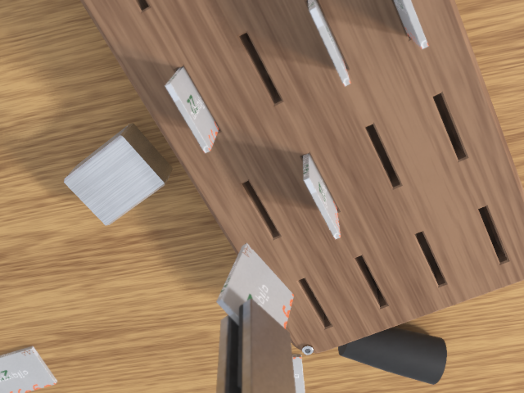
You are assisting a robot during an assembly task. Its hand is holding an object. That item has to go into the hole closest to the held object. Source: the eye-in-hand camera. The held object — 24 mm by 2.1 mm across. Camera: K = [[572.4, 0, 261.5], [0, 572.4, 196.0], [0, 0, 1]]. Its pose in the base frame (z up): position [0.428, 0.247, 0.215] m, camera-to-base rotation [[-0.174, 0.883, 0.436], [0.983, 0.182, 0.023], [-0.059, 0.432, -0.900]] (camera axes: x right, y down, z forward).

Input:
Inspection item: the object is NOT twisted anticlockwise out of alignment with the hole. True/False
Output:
False
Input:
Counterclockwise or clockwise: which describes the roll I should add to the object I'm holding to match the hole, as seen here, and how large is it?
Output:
Clockwise, 13.8°.
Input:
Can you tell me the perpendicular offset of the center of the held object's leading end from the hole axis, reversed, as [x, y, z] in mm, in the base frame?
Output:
[-7.7, -5.4, 0.0]
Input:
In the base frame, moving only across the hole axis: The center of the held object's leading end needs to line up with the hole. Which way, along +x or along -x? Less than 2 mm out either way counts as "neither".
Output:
-x
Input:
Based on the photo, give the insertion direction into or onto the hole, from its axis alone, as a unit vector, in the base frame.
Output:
[0.00, 0.00, -1.00]
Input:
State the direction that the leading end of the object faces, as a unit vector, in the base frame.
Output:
[-0.01, 0.14, -0.99]
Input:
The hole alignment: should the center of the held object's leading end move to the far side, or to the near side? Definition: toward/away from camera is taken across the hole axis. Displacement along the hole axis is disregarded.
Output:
near side
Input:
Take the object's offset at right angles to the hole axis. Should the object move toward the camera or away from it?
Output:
toward
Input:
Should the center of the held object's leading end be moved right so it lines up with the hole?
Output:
no
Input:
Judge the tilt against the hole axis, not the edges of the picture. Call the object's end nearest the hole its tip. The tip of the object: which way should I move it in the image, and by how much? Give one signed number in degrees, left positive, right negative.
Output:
7.9°
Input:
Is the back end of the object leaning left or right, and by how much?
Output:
Left, 7.9°
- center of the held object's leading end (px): [268, 270]
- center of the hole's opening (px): [261, 210]
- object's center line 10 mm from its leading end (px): [262, 287]
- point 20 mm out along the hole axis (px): [257, 238]
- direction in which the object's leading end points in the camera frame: [0.20, -0.41, 0.89]
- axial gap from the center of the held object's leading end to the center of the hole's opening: 26.1 mm
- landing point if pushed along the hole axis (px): [271, 231]
